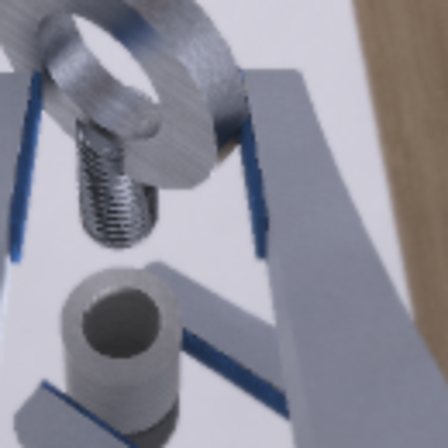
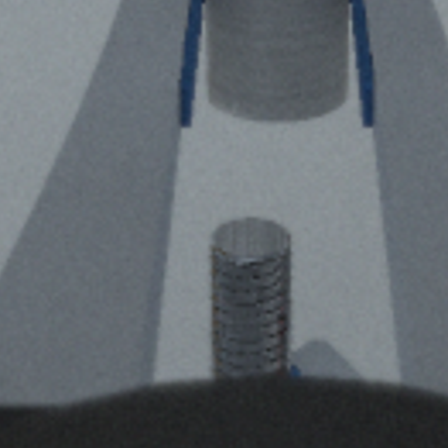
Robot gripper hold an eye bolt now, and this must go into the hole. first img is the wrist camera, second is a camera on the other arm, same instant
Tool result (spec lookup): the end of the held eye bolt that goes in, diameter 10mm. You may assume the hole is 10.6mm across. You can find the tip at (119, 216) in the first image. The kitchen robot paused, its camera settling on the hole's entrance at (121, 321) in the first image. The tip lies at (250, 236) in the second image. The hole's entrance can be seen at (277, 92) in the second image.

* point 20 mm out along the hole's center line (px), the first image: (119, 241)
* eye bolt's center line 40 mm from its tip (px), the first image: (114, 13)
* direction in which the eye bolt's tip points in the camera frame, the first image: [-0.01, 0.71, 0.70]
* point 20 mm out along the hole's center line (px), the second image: (277, 254)
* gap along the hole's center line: 19.2 mm
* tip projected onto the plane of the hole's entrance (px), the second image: (250, 82)
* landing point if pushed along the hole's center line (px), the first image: (120, 293)

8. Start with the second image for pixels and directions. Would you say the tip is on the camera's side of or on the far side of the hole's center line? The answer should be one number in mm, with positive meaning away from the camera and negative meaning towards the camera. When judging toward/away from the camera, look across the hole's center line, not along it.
2.6

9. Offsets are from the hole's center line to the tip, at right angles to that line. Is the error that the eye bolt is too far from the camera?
Yes

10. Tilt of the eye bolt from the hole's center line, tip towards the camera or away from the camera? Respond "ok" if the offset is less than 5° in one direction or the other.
ok
